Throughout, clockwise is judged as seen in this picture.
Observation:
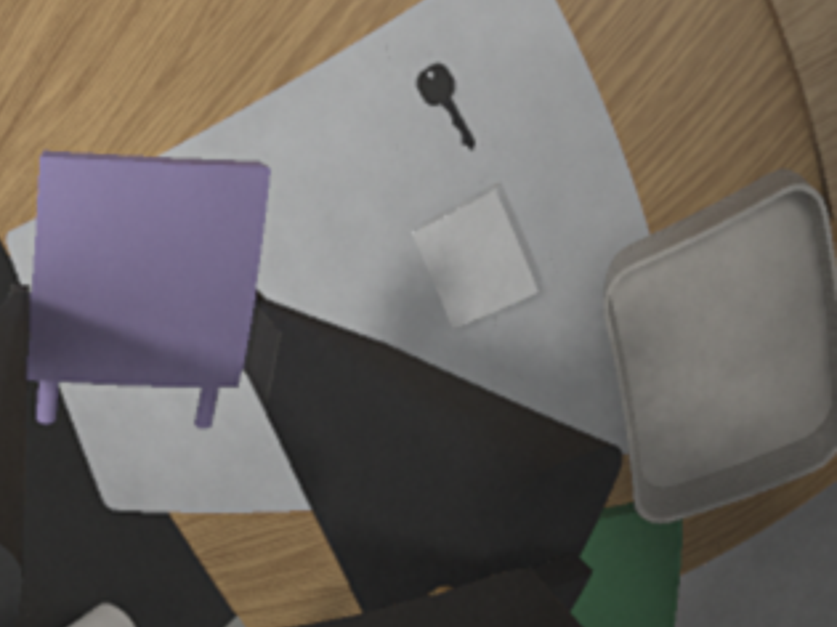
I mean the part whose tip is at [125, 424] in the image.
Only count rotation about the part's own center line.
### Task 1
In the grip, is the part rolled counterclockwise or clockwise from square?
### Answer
clockwise

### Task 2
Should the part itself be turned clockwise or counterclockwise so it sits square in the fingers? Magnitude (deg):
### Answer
counterclockwise, 4°
